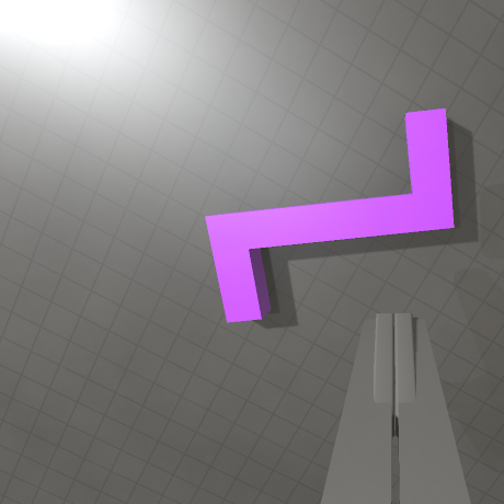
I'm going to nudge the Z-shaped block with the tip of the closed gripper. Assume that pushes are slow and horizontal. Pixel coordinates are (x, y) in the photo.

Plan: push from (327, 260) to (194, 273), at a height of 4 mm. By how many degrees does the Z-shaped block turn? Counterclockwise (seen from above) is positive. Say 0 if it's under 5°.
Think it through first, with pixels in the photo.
In the photo, it goes mostly left.
The center of mass is at (332, 220).
The push's line passes below the center of mass.
Pushing left, below the center of mass, turns it clockwise.
Answer: -13
